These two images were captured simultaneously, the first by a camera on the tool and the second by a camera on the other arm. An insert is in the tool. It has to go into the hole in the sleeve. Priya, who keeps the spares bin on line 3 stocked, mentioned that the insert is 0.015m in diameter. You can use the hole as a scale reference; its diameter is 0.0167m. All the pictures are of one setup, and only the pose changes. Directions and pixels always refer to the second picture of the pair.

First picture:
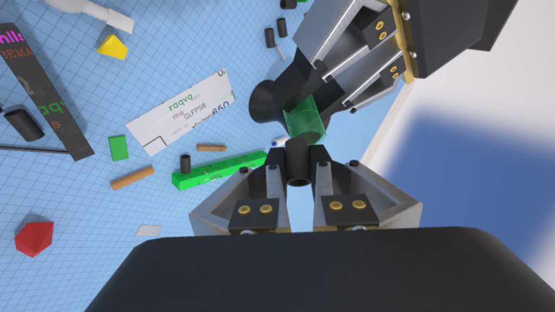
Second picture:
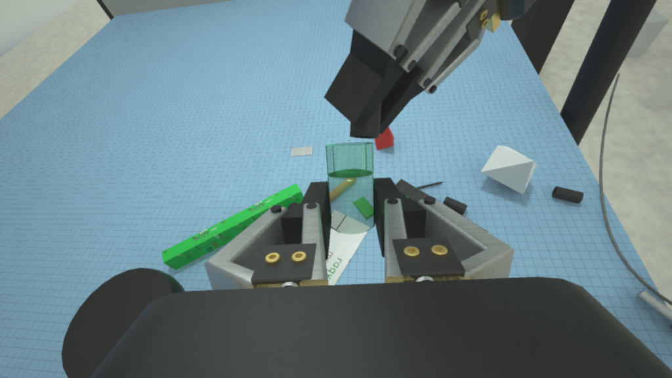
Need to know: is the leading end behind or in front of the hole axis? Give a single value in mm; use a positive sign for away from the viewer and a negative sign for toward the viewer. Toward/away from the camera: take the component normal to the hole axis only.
6.6
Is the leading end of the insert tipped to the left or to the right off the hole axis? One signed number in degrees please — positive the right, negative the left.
-6
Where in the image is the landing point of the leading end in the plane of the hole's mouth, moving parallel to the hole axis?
(364, 142)

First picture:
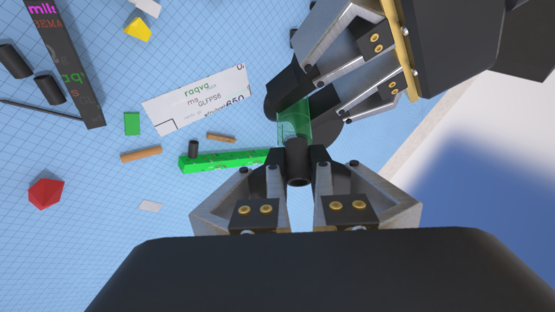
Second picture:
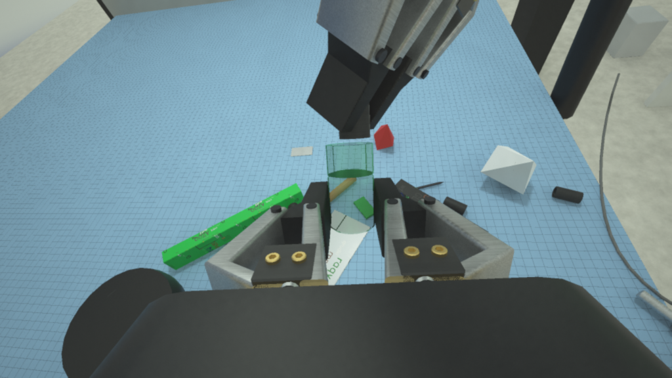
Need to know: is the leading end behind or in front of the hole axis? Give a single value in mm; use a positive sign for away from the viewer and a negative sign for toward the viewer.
-2.6
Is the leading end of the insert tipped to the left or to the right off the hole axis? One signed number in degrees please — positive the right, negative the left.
0
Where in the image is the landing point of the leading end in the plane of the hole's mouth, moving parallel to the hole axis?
(354, 144)

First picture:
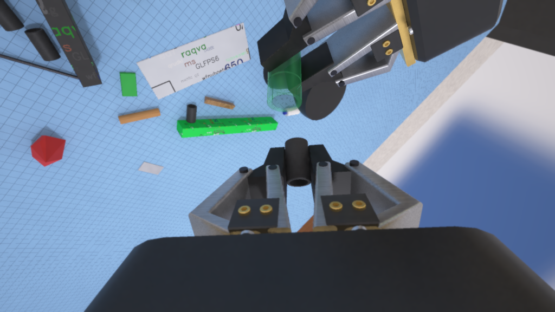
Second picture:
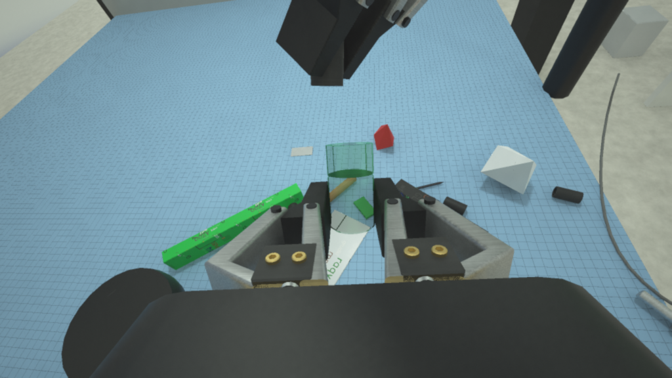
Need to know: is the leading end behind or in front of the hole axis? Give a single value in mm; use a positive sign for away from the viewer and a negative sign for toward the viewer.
-3.3
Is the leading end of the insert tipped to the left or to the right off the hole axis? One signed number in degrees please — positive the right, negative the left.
-4
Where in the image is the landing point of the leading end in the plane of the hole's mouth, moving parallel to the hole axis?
(330, 145)

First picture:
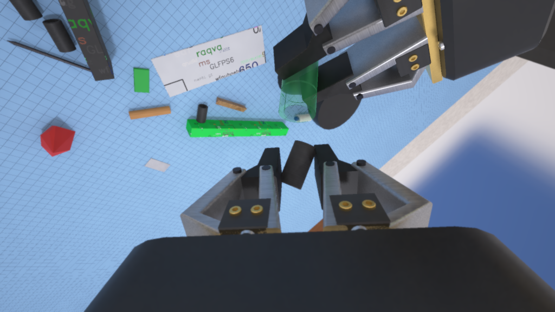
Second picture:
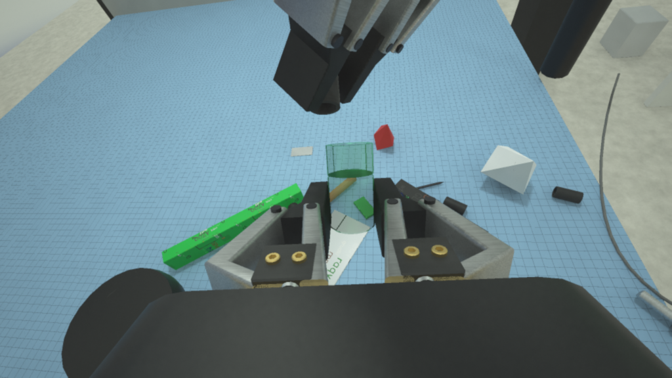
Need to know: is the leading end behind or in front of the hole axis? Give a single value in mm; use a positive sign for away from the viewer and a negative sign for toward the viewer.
-1.1
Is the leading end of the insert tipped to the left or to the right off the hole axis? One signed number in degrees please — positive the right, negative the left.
1
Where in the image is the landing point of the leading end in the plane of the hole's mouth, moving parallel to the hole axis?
(327, 145)

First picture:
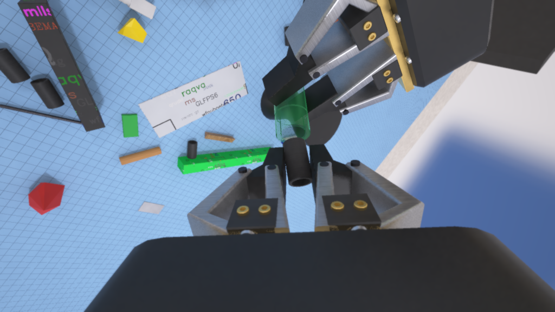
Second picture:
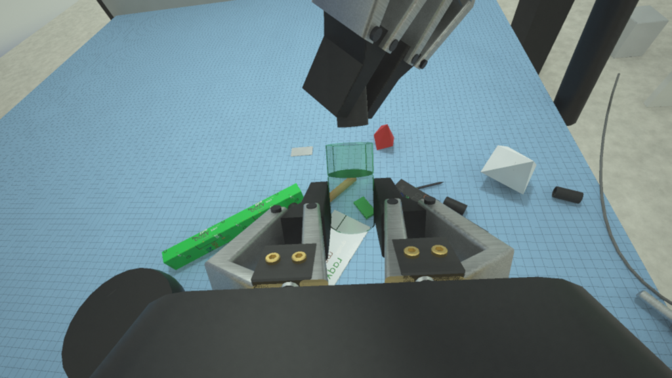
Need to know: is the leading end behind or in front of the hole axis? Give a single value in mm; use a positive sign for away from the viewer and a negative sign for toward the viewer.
-1.1
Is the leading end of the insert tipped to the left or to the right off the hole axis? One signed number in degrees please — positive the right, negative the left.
2
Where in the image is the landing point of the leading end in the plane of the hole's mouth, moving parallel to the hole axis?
(353, 143)

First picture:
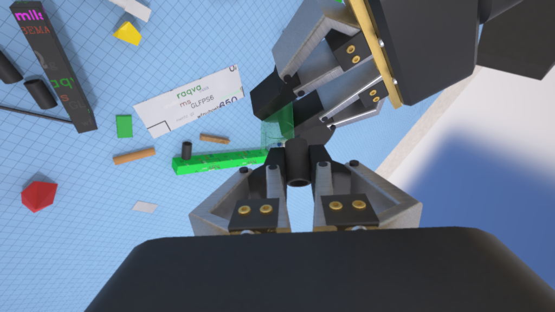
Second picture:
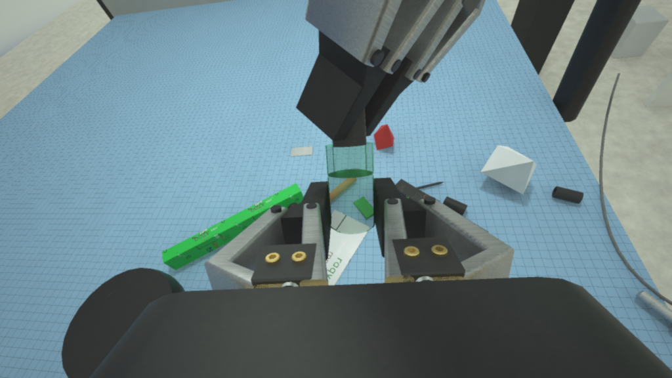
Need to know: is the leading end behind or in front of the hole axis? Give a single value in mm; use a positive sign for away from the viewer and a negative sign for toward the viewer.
-14.7
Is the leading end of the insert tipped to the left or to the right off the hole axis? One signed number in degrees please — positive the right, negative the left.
1
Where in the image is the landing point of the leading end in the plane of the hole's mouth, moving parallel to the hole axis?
(349, 146)
